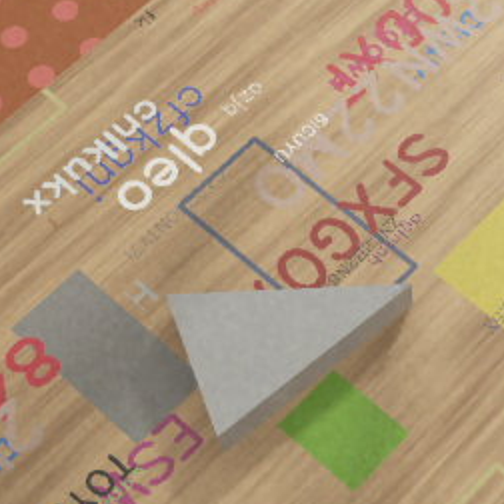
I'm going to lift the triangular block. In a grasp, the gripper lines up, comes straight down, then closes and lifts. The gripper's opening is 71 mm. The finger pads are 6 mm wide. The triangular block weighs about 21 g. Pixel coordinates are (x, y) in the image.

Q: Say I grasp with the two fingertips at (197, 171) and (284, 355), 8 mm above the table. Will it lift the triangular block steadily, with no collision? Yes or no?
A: No
